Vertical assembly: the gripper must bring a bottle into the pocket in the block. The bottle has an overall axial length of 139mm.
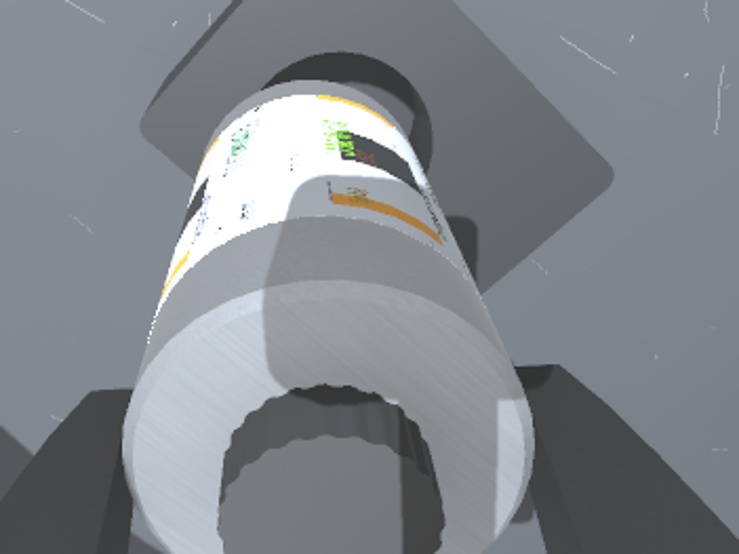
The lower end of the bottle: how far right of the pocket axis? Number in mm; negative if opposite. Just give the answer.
-10.4

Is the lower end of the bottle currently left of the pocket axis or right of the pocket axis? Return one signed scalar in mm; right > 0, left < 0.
-10.4

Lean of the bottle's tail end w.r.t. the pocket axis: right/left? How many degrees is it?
0.0°

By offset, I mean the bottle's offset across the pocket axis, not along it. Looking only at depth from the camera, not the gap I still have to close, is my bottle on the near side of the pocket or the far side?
It's on the near side.

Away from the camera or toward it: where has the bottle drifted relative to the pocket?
Toward it
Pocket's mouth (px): (336, 148)
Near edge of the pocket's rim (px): (325, 53)
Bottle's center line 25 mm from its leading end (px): (309, 218)
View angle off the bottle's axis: 20.2°
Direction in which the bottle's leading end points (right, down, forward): [0.03, -0.42, 0.91]
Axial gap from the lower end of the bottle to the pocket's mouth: 39.0 mm
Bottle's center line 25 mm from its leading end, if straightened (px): (309, 218)
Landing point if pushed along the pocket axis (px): (305, 146)
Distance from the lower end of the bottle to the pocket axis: 10.6 mm
